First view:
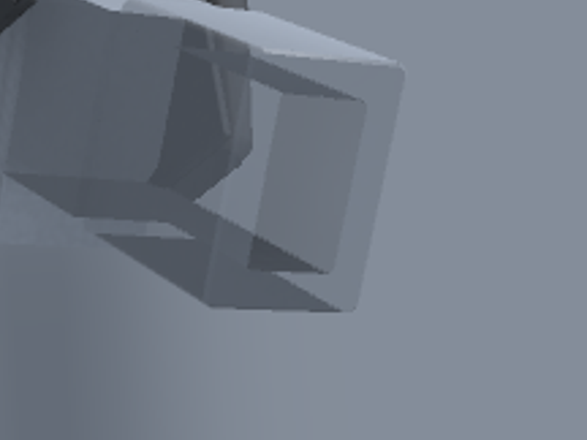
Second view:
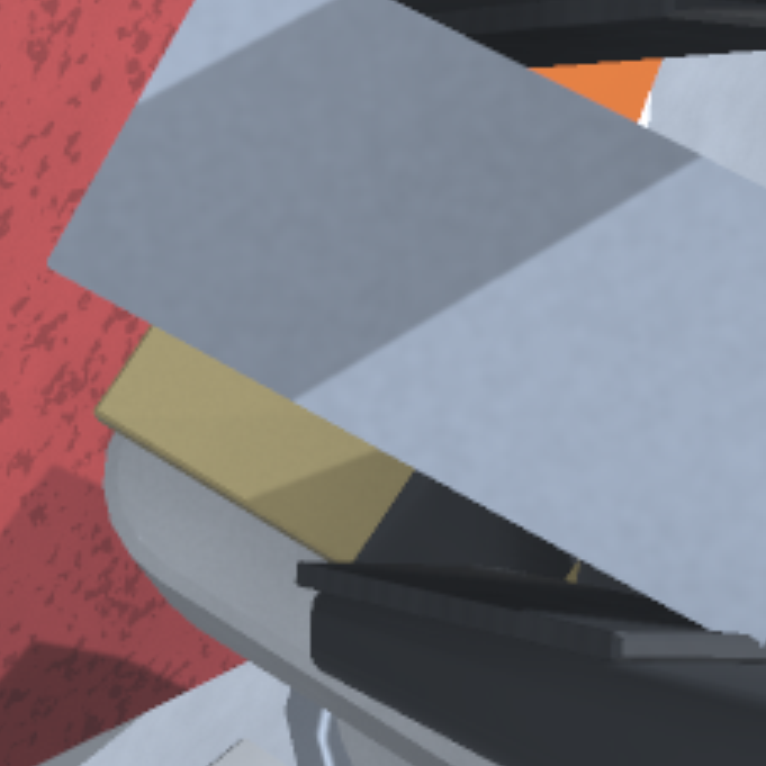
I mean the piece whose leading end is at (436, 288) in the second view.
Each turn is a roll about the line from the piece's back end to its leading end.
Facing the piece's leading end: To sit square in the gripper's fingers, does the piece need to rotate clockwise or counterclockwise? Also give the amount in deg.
25 deg clockwise

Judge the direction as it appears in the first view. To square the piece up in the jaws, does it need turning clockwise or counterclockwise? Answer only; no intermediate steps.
clockwise

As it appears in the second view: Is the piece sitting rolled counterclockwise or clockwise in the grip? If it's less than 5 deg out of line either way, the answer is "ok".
clockwise

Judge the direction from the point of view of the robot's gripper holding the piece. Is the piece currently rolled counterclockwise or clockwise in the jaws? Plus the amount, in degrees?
25 deg clockwise
